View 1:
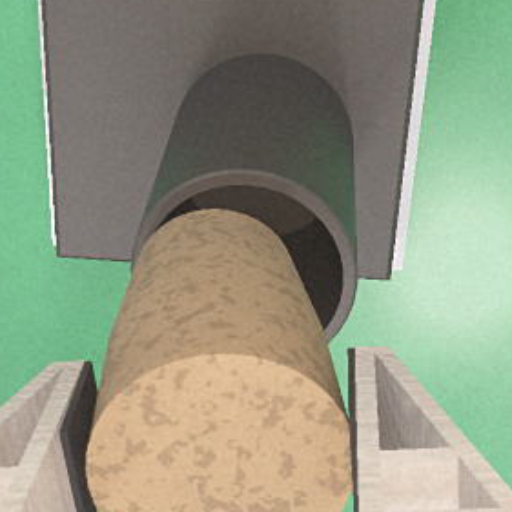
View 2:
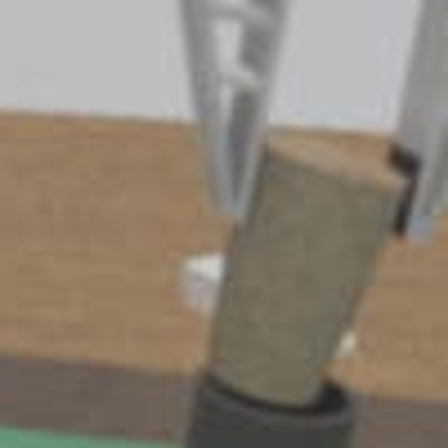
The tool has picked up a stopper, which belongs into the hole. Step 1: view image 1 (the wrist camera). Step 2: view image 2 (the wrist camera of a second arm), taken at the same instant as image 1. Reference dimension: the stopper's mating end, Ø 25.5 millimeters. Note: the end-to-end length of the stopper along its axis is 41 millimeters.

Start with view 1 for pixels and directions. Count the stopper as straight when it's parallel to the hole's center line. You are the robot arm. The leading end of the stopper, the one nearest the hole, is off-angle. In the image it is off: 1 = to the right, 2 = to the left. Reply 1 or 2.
2
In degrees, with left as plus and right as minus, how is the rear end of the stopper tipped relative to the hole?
-6°
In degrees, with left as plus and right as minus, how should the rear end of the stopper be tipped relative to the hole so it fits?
+6°
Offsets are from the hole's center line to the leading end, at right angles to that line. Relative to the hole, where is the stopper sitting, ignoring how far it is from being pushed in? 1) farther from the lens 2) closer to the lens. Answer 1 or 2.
1
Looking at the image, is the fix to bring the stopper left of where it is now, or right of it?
The fix is to bring it right.
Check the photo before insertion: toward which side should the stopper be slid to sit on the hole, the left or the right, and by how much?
The right, 3.6 mm
